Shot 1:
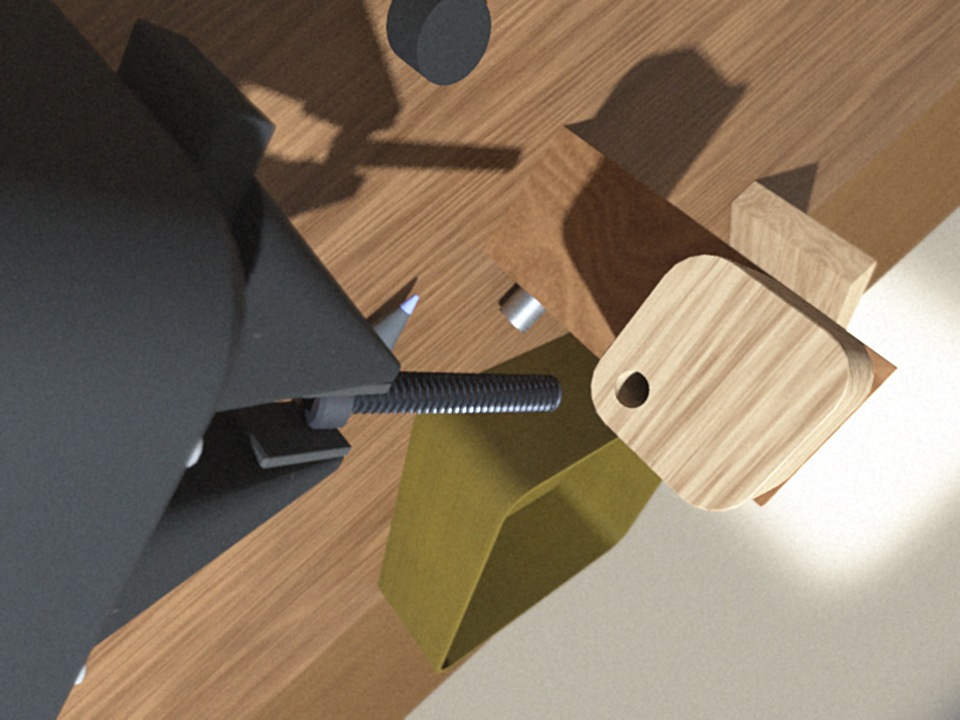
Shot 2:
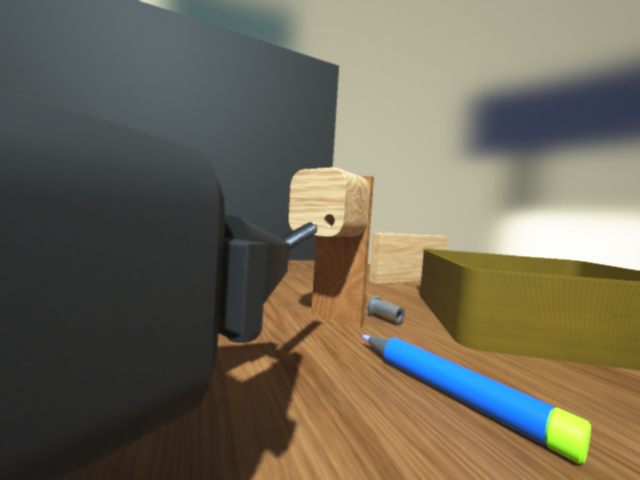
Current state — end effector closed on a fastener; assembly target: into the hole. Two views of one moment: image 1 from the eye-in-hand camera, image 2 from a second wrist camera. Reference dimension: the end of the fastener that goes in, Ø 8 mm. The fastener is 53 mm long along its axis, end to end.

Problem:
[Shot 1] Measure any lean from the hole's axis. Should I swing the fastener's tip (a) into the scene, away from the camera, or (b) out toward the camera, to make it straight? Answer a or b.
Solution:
a

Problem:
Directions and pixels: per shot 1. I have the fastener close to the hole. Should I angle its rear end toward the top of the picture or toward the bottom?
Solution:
Bottom

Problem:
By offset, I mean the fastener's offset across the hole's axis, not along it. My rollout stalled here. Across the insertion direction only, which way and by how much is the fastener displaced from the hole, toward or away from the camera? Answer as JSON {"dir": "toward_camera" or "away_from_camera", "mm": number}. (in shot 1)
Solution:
{"dir": "away_from_camera", "mm": 7.1}
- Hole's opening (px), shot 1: (631, 389)
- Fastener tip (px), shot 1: (550, 393)
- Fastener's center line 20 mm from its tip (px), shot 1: (472, 392)
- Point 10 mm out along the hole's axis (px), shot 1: (613, 390)
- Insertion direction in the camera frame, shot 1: [0.59, 0.01, 0.81]
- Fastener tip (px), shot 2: (311, 228)
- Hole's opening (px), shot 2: (329, 220)
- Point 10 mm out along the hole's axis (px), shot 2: (320, 219)
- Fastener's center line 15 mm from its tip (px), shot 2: (299, 235)
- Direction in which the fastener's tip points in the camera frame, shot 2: [0.41, -0.29, 0.86]
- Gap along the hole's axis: 25.1 mm
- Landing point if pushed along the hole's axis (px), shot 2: (334, 228)
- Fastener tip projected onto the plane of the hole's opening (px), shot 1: (604, 390)
